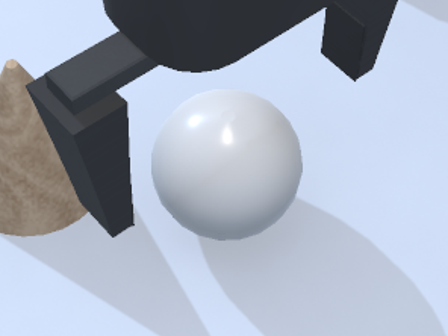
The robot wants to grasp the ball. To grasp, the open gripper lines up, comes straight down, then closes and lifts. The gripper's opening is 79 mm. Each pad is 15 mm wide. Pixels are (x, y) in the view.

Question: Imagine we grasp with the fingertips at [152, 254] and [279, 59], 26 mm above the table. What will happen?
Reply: It's held firmly, and lifts cleanly.
